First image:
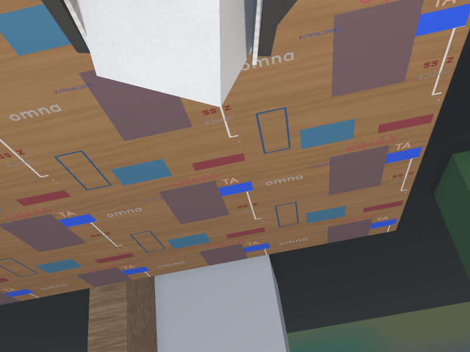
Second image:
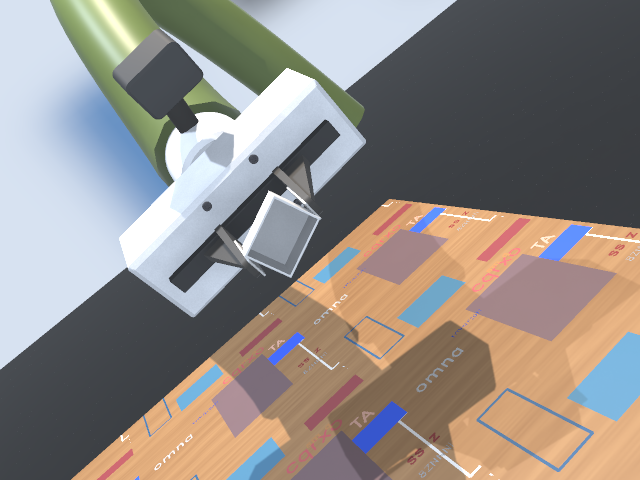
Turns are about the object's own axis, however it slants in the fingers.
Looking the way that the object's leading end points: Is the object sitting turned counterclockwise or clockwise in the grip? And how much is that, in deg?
clockwise, 19 degrees
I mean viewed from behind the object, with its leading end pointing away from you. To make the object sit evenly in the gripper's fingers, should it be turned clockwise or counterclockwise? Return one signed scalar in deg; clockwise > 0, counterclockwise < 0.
-19
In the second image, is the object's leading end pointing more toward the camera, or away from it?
toward
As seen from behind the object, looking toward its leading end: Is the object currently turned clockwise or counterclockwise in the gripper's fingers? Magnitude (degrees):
clockwise, 19 degrees
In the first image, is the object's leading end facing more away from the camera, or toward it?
away
